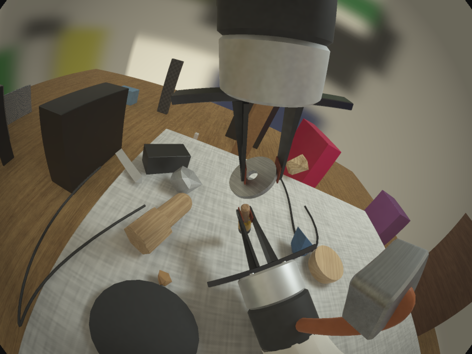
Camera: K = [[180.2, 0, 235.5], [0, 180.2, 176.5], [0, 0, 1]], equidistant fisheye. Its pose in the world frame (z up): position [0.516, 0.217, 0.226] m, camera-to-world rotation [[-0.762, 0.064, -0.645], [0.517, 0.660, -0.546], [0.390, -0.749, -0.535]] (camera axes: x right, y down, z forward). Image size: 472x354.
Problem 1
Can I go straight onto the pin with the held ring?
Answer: Not yet. Tilt the held ring's tail end 24.6° to the right and 2.2° nearer to the camera, pivoting on its leading end. Shift the held ring 6.3 mm to the left and 3.0 mm nearer to the camera. Then guide it straight on.
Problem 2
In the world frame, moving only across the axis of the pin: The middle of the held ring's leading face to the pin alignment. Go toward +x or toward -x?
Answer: +x
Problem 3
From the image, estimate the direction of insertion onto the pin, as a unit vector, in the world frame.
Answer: [-0.48, 0.00, -0.88]
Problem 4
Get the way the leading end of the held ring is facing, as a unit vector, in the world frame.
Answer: [-0.71, 0.27, -0.64]
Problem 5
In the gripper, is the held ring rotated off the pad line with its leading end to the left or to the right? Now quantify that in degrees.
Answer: Can't tell exactly from this view: probably between 2.0° right and 53.0° right. I'd look again from closer, or from another side.
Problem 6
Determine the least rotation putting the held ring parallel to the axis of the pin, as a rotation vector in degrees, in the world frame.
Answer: [-14, -19, 8]
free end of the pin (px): (245, 206)
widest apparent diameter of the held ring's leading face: 50 px
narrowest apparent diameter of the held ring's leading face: 35 px
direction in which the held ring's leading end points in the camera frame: [0.43, 0.62, 0.65]
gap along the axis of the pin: 47.3 mm
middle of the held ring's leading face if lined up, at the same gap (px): (246, 180)
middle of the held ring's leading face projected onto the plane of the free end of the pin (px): (251, 204)
